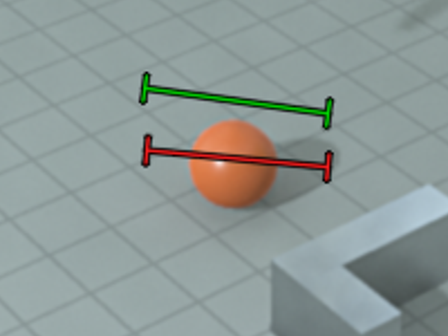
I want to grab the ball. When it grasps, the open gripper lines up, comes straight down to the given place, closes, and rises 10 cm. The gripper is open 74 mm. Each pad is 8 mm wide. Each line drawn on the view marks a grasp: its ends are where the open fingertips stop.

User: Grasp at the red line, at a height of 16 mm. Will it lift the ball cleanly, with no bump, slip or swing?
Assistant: Yes
